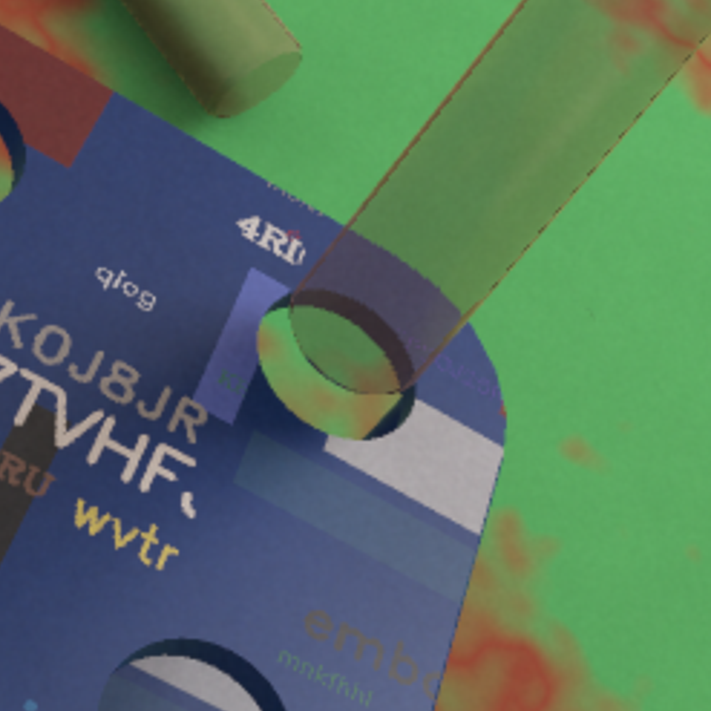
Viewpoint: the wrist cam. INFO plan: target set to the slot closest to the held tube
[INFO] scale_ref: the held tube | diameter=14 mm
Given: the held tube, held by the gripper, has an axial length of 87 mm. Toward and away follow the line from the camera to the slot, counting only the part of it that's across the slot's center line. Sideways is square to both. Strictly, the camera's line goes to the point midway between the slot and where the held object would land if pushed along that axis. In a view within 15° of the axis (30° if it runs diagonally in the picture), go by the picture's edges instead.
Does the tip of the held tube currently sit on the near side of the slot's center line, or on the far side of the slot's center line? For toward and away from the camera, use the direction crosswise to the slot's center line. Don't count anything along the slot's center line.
Near side
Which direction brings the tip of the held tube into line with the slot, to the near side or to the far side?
Far side
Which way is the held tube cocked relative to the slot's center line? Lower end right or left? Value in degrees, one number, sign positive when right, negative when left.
+2
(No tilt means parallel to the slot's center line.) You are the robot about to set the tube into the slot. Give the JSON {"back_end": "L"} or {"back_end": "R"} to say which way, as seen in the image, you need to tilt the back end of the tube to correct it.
{"back_end": "R"}
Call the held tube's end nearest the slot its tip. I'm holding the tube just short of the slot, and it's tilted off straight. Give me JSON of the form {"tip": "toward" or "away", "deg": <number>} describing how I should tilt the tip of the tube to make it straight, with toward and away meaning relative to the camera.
{"tip": "away", "deg": 2}
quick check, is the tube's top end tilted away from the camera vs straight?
yes
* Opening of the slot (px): (338, 363)
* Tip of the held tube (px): (353, 338)
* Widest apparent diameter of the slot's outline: 177 px
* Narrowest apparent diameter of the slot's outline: 129 px
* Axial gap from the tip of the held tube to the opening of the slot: 4.6 mm
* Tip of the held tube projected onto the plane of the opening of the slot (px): (329, 365)
